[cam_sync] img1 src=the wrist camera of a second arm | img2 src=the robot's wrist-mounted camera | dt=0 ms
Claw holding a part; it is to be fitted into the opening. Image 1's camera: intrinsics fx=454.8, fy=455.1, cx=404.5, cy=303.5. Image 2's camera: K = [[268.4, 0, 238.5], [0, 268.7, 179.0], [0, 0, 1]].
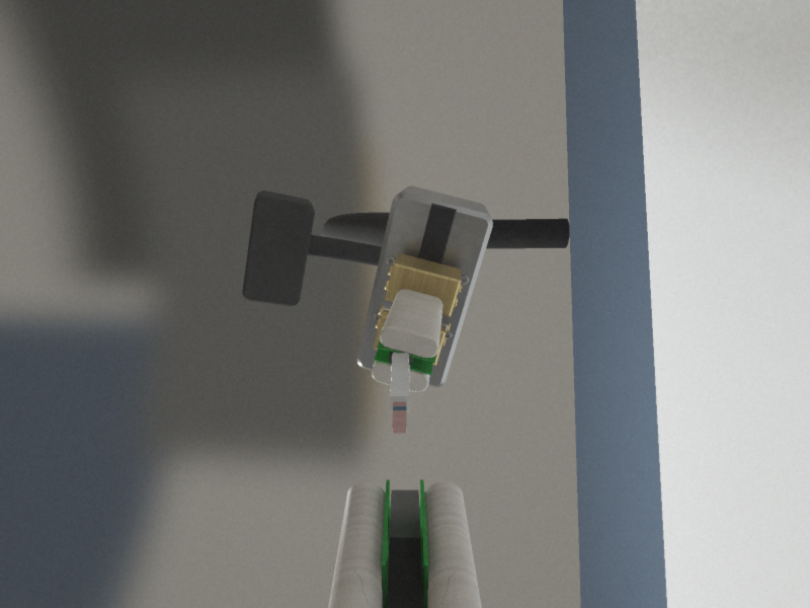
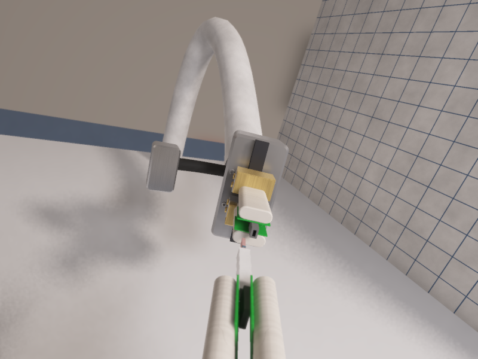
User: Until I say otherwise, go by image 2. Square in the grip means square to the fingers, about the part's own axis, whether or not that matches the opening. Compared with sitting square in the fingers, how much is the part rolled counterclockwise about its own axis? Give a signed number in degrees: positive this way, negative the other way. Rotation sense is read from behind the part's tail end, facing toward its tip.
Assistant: -14
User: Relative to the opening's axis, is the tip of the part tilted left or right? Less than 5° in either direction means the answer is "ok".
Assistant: ok
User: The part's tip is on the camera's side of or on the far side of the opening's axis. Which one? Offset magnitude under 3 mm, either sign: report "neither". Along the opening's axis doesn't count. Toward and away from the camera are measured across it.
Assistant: camera's side
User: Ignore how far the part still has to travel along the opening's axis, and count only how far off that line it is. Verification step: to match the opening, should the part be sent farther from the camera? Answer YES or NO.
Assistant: YES
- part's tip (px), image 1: (399, 430)
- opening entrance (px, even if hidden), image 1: (405, 497)
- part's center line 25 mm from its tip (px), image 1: (400, 388)
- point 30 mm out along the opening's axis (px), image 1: (405, 430)
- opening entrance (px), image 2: (254, 233)
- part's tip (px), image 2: (242, 241)
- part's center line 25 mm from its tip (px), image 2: (243, 264)
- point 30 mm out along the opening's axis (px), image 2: (257, 257)
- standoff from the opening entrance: 0.018 m
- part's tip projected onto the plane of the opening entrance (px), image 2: (242, 228)
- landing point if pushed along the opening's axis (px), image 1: (398, 470)
